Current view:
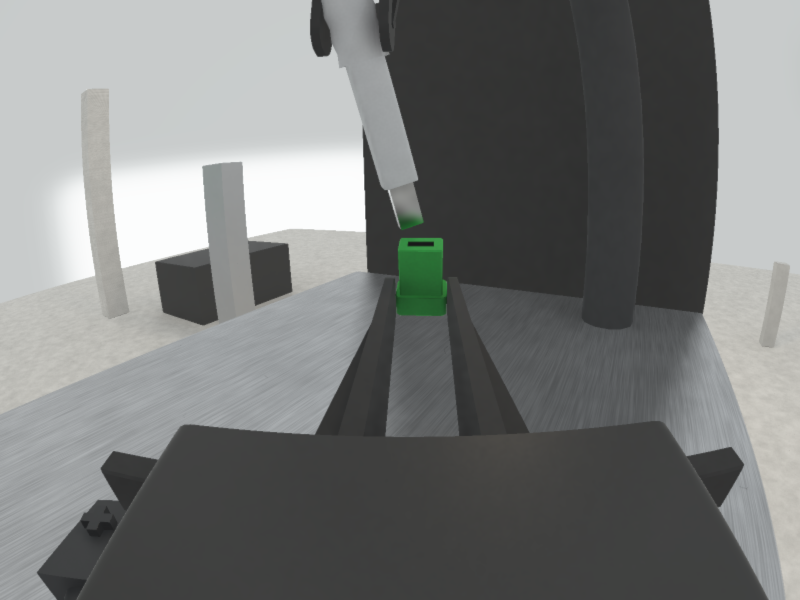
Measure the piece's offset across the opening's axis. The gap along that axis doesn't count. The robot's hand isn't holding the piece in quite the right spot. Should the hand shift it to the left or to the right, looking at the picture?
It should shift it to the right.
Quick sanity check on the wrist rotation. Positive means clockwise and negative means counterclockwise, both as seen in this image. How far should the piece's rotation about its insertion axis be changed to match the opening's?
20°
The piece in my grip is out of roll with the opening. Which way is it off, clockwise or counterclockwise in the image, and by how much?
Counterclockwise, by 20°.
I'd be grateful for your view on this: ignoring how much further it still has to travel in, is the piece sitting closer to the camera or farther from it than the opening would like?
farther
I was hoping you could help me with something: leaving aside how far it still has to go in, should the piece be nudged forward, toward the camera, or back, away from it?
forward
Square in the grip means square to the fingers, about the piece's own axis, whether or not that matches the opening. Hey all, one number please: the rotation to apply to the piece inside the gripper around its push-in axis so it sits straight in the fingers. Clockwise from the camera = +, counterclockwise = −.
20°
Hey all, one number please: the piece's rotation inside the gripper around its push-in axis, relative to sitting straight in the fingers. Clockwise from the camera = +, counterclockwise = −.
-20°
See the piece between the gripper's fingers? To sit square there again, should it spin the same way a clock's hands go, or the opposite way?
It should spin the same way as a clock's hands, by 20°.
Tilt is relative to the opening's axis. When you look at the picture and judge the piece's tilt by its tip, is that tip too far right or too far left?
The tip is too far right.
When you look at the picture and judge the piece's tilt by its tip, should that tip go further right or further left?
The tip should go further left.
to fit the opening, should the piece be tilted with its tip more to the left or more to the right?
left
